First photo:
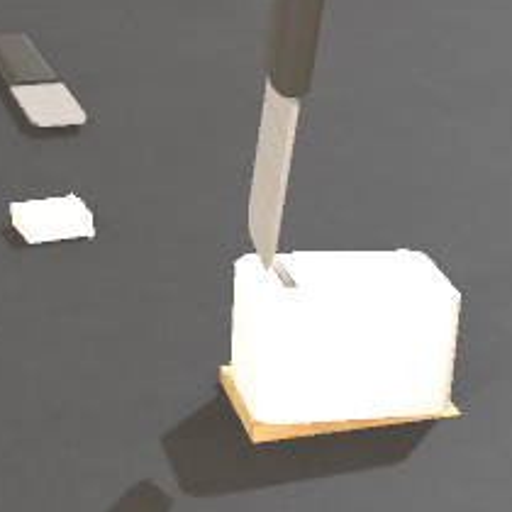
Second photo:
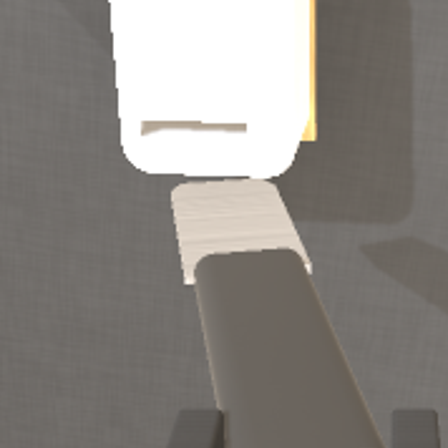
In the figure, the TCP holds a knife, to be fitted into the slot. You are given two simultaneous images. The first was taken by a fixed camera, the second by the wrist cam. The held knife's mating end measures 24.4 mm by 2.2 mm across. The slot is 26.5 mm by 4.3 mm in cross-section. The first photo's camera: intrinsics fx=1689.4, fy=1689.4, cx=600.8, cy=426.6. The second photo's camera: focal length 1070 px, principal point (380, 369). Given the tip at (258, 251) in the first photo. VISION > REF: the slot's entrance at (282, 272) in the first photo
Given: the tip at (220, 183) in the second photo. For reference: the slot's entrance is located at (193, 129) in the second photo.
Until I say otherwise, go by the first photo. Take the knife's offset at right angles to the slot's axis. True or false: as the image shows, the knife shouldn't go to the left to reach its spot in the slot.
True
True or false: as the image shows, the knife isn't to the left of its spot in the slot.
False
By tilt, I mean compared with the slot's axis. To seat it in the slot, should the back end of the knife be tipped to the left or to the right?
left
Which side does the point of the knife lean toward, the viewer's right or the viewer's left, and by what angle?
The viewer's left, 5°
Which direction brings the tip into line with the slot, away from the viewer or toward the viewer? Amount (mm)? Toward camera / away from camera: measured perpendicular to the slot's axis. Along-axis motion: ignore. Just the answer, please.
10 mm away
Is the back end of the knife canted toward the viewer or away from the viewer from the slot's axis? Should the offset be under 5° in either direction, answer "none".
Toward
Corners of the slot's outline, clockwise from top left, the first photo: (265, 257), (278, 257), (299, 288), (286, 289)
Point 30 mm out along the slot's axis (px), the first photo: (287, 181)
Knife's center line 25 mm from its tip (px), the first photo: (269, 183)
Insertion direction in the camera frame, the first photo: [-0.13, 0.89, 0.43]
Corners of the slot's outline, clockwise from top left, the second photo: (139, 119), (246, 123), (247, 140), (140, 136)
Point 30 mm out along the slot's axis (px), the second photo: (167, 165)
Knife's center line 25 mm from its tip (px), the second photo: (231, 216)
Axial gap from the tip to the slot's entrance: 11 mm
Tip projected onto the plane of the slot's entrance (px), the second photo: (227, 169)
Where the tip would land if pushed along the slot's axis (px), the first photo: (257, 283)
